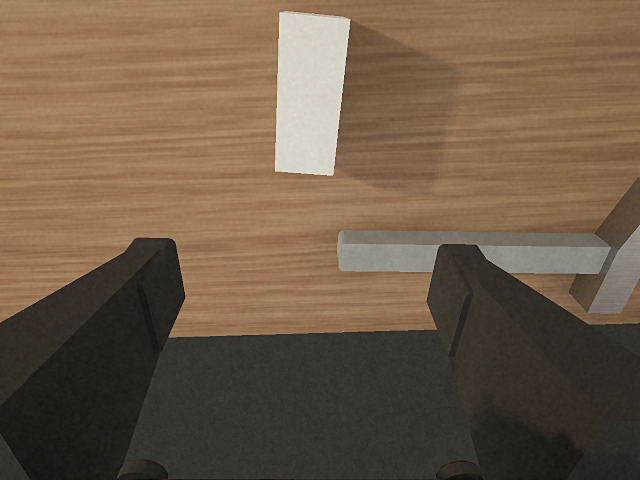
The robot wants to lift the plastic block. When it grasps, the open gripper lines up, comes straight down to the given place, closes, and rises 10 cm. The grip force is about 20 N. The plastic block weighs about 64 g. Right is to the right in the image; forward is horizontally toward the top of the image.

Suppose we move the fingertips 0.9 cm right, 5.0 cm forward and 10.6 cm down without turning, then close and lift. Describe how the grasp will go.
It's held firmly, and lifts cleanly.

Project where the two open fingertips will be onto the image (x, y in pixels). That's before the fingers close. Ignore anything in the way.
[251, 33] and [405, 39]

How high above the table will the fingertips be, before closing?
2.1 cm

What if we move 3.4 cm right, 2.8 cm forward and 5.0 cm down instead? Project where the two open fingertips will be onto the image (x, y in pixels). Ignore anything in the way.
[308, 116] and [502, 121]

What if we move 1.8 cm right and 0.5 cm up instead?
[246, 282] and [506, 286]

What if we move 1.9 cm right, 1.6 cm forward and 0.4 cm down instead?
[247, 210] and [507, 216]

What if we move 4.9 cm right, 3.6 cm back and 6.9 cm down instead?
[343, 245] and [485, 248]
